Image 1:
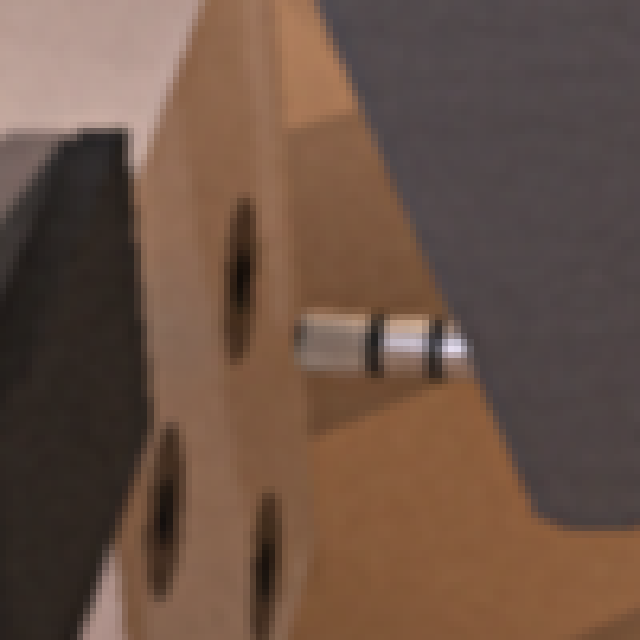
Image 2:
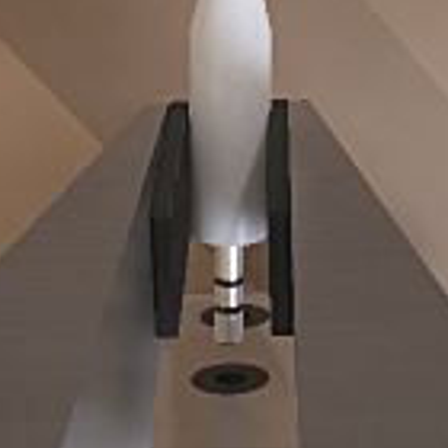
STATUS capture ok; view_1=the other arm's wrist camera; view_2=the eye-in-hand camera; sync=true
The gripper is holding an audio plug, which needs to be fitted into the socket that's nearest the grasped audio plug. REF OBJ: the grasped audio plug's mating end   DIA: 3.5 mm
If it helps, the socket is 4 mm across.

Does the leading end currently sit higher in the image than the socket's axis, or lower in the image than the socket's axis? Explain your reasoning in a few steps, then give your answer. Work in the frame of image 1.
Leading end at (299, 340), socket at (240, 279)
Gap along the axis ≈ 3.1 mm
Pushed straight in, it lands at (246, 337)
Its miss has a component of 57.3 px toward the bottom of the picture
Scale that way ≈ 17.5 px/mm
Offset = 57.3 / 17.5 = 3.3 mm
Answer: Lower
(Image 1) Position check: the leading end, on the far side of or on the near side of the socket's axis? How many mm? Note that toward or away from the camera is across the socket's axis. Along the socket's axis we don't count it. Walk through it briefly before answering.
Image 1: leading end at (299, 340), socket at (240, 279)
Image 2: leading end at (228, 341), socket at (230, 378)
Let g be the gap along the axis, d the offset away from image 1's camera, and s the offset downward in image 1
s ≈ 3.3 mm
In image 1 it looks 3.5 mm out along the axis: 0.98 g + 0.19 d = 3.5
In image 2 it looks -0.1 mm across the axis (right is positive): -0.78 d + 0.63 s = -0.1
Solving: g = 3.0 mm, d = 2.8 mm
Answer: 2.8 mm to the far side
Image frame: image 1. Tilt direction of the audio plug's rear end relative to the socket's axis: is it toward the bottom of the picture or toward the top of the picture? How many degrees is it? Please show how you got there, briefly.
Leading end at (299, 340)
10 mm back along its center line: (470, 351)
If it were straight, that would be at (472, 349)
The difference has a component of 1.6 px toward the bottom of the picture
At about 17.49 px/mm, that's 1.6 / 17.49 = 0.1 mm
Its rear end leans asin(0.1 / 10) = 1° that way, so its leading end points toward the top of the picture
Answer: 1 degree down
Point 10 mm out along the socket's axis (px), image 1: (414, 288)
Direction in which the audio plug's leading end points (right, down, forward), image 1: [-0.99, -0.06, 0.12]
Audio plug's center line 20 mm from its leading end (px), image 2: (229, 185)
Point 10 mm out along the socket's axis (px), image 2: (227, 300)
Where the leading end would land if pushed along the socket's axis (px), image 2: (228, 365)
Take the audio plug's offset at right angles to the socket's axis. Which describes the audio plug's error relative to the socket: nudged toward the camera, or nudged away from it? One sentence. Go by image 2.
It's nudged away from the camera.
